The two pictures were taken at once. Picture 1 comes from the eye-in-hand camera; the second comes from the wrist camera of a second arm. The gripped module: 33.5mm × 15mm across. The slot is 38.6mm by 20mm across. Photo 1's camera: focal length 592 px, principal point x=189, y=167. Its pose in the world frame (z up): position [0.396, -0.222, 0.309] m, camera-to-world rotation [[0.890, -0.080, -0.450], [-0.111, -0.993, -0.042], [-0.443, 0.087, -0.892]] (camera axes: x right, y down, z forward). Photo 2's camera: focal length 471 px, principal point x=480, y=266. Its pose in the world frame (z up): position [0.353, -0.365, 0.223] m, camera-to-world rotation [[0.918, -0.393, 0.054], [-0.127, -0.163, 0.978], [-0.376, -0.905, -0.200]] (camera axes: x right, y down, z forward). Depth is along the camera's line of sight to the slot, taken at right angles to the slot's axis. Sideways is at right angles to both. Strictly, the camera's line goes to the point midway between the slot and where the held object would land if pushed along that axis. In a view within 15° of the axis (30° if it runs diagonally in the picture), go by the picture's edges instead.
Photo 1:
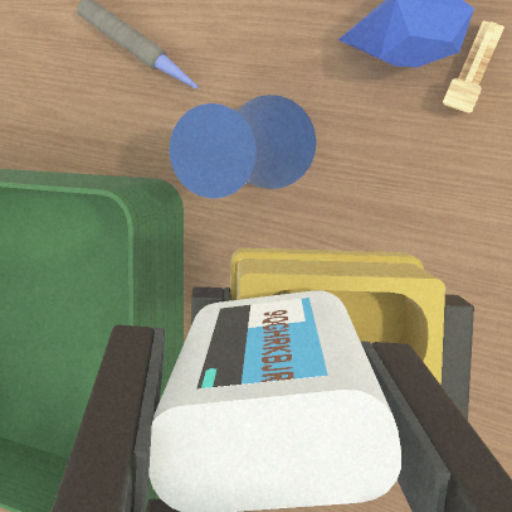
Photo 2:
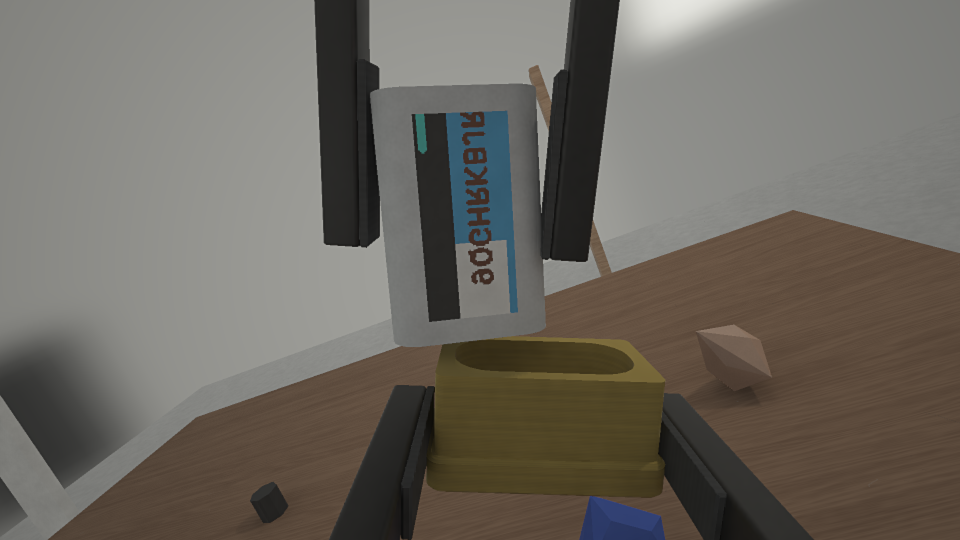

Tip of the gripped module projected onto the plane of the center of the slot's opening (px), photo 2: x=469, y=350

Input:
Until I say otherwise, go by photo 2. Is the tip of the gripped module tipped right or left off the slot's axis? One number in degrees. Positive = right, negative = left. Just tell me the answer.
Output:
5

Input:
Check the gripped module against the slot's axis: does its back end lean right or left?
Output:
Left

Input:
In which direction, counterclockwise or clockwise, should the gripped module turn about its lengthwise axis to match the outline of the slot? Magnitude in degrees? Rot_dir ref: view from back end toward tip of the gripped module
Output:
Clockwise, 10°

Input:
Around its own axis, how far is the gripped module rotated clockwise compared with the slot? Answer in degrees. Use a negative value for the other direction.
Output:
-10

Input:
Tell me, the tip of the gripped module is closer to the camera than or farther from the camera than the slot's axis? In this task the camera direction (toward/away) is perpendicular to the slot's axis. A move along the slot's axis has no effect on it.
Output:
Farther
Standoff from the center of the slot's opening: 5 mm
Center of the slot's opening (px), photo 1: x=340, y=335
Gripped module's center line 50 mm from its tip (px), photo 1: x=269, y=451
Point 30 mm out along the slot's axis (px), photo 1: x=377, y=392
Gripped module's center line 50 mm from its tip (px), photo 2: x=453, y=95
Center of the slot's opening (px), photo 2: x=542, y=355
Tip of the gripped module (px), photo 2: x=470, y=330
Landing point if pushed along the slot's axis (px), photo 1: x=267, y=324

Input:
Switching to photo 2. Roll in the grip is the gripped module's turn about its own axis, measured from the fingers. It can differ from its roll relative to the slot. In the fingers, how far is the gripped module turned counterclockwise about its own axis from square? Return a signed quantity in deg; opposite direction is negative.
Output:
13
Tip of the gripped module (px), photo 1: x=269, y=330

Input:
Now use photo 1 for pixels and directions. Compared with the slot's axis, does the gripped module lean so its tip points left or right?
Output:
Right

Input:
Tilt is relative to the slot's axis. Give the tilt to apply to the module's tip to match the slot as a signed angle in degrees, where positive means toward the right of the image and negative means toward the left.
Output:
-5°
